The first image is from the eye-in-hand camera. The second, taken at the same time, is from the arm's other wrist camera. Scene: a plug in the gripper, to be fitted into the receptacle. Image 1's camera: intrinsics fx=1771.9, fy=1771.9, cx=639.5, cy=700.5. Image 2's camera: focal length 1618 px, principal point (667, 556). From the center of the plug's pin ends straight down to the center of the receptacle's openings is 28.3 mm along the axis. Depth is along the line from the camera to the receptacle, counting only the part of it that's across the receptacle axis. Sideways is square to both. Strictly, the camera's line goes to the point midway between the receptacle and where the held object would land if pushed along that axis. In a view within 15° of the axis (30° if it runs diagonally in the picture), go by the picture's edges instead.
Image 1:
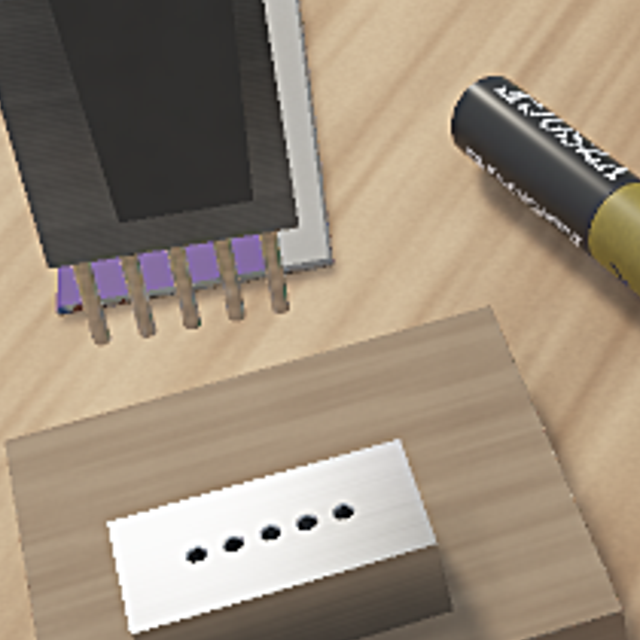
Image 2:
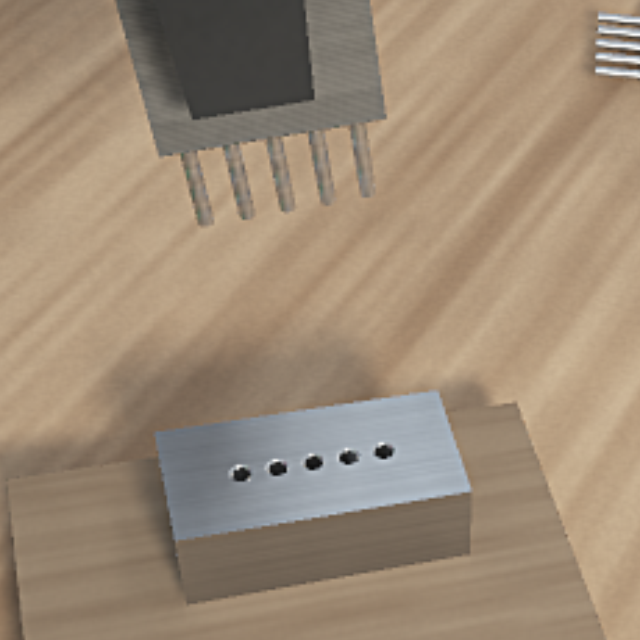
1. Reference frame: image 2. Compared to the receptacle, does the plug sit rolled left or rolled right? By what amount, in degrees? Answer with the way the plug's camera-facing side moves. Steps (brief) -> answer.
Across its lower end, its midline runs from (198, 223) to (375, 191)
Matched to the receptacle, that would run from (198, 224) to (375, 190)
So it's rolled about 1° left
Final answer: 1 deg left
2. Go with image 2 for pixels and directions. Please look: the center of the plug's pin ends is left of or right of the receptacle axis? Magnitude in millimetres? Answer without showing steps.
0.4 mm left
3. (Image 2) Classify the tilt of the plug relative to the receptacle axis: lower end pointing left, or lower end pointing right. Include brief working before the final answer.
Lower end at (287, 207)
10 mm back along its center line: (267, 110)
If it were straight, that would be at (280, 109)
The difference has a component of 12.2 px left
At about 12.53 px/mm, that's 12.2 / 12.53 = 1.0 mm
Its tail end leans asin(1.0 / 10) = 6° that way, so its lower end points right
Final answer: right
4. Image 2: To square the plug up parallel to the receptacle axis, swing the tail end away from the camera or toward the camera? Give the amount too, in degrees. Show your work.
Lower end at (287, 207)
10 mm back along its center line: (267, 110)
If it were straight, that would be at (280, 109)
The difference has a component of 0.7 px toward the camera
At about 7.3 px/mm, that's 0.7 / 7.3 = 0.1 mm
Its tail end leans asin(0.1 / 10) = 1° that way, so its lower end points away from the camera
Final answer: 1 deg away
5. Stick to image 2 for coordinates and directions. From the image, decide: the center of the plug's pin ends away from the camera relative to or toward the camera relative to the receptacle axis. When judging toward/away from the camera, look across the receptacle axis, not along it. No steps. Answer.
away
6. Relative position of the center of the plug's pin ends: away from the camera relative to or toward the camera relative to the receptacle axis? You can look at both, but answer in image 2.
away
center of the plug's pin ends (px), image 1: (192, 324)
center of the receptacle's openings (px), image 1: (270, 532)
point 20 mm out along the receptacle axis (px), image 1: (212, 372)
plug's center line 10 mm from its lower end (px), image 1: (168, 218)
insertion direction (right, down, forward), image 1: [0.07, 0.60, 0.80]
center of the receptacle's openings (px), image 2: (313, 461)
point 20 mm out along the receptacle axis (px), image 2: (301, 308)
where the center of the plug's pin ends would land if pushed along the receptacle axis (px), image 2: (306, 434)
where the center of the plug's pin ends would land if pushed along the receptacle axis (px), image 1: (277, 561)
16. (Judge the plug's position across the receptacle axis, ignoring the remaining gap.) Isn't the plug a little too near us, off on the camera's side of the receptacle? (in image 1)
Yes
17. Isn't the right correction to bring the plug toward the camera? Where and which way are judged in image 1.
No
